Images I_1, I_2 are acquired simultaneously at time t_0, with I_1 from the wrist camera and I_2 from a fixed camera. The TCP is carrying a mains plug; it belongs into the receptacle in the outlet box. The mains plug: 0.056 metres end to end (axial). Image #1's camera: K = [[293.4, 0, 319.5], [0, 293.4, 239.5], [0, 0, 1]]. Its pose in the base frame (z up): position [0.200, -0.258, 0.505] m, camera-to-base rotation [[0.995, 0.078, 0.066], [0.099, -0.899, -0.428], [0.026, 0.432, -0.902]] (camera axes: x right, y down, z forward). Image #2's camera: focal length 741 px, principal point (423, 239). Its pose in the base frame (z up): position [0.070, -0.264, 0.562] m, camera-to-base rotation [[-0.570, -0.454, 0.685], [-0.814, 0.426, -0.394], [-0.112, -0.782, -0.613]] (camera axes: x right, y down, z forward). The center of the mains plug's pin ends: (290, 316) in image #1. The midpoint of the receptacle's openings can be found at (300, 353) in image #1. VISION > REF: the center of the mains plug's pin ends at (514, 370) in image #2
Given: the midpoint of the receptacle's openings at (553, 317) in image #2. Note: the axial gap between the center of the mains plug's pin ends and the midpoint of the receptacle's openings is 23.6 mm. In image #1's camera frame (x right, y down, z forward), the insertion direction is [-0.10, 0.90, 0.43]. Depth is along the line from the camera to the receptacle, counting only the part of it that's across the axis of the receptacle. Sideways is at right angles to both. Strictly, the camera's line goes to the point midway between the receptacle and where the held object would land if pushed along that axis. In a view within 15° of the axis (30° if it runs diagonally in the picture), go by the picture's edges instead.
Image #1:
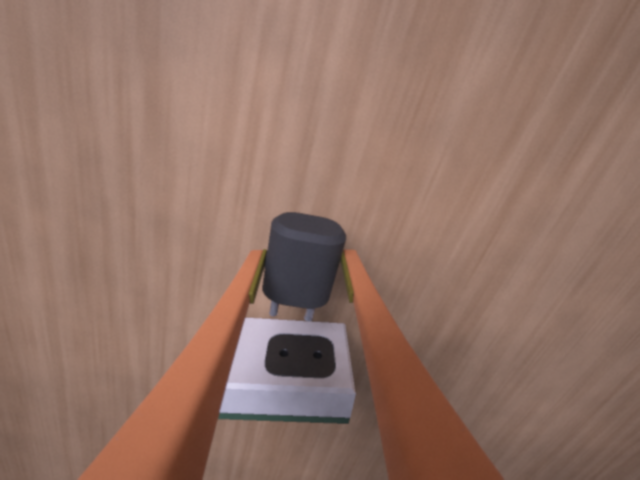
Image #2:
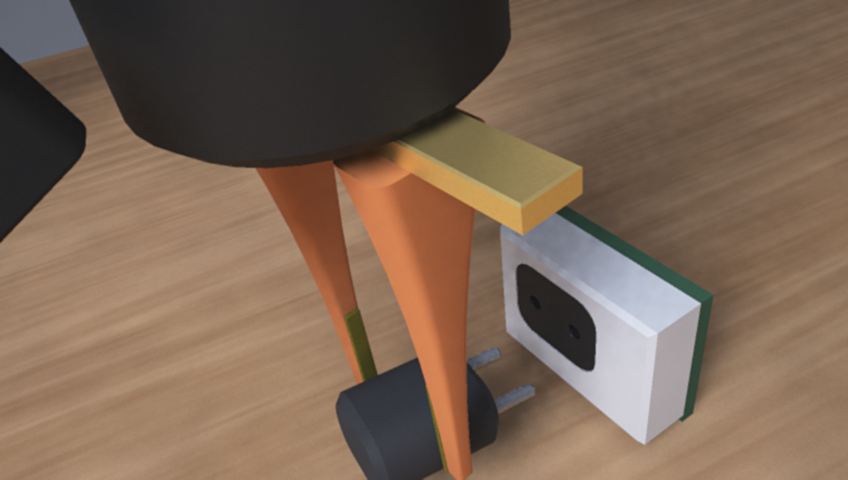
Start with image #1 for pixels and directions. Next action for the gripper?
Tilt the mains plug's back end 6° left and 2° away from the camera, pivoting on its tip. Shift the mains plug 7.3 mm right and 2.8 mm towards the camera. Then slide it straight in.
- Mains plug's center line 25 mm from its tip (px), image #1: (298, 279)
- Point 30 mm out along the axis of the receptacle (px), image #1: (304, 311)
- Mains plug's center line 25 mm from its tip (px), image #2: (447, 402)
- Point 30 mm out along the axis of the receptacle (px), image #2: (484, 361)
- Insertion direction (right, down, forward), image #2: [0.81, -0.43, 0.39]
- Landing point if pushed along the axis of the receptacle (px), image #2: (568, 335)
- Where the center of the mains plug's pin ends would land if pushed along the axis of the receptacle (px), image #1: (288, 349)
